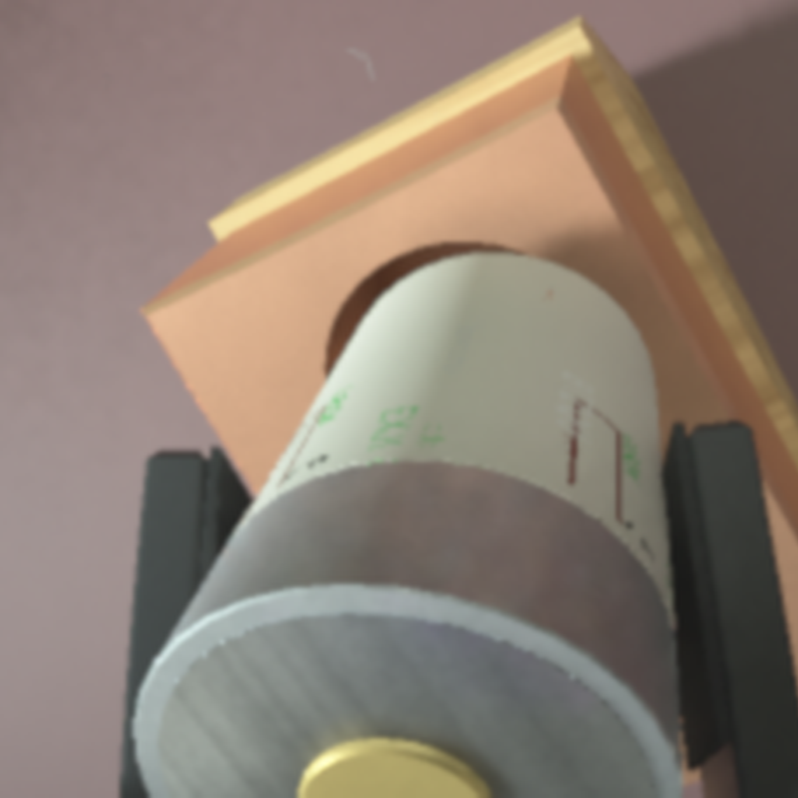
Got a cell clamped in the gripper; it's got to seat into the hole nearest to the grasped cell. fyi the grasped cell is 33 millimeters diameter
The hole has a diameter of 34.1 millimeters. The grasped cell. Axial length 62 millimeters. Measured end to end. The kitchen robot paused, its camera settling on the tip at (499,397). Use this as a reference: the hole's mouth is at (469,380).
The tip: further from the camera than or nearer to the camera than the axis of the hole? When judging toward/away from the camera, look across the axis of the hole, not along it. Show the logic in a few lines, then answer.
Tip at (499,397), hole at (469,380)
Gap along the axis ≈ 9.1 mm
Pushed straight in, it lands at (507,364)
Its miss has a component of 25.2 px nearer to the camera
Scale that way ≈ 7.84 px/mm
Offset = 25.2 / 7.84 = 3.2 mm
Answer: nearer
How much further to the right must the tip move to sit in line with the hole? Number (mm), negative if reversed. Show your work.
Tip at (499,397), hole at (469,380)
Gap along the axis ≈ 9.1 mm
Pushed straight in, it lands at (507,364)
Its miss has a component of 32.0 px to the right
Scale that way ≈ 8.78 px/mm
Offset = 32.0 / 8.78 = 3.6 mm
Answer: -3.6
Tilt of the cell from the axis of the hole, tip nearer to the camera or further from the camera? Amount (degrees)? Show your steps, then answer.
Tip at (499,397)
50 mm back along its center line: (427,694)
If it were straight, that would be at (426,694)
The difference has a component of 0.1 px nearer to the camera
At about 10.66 px/mm, that's 0.1 / 10.66 = 0.0 mm
Its back end leans asin(0.0 / 50) = 0° that way
Answer: 0°
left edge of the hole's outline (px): (327,340)
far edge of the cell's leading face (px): (464,521)
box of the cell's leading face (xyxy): [348, 252, 654, 526]
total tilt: 0°
